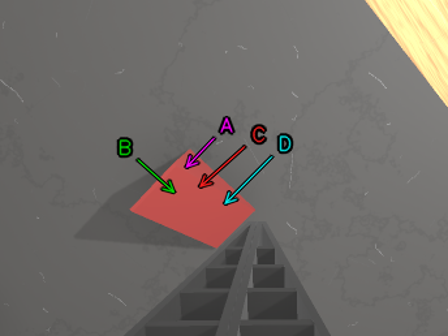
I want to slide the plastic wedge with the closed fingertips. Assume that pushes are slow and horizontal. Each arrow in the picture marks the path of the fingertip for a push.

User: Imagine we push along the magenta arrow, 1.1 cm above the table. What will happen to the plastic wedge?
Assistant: It slides, and turns counterclockwise by about 20° (seen from above).
